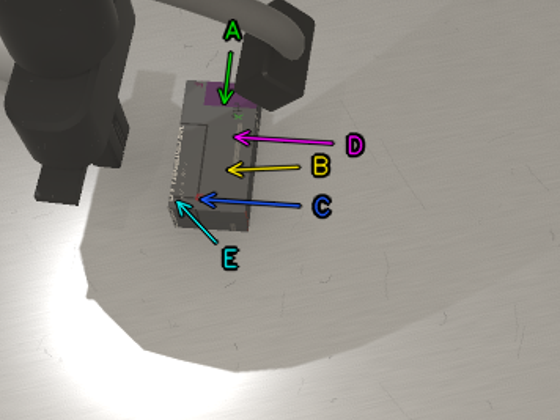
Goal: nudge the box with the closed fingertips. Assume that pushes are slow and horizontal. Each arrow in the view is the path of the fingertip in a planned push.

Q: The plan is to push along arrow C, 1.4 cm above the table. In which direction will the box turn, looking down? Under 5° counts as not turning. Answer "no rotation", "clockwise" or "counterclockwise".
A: clockwise
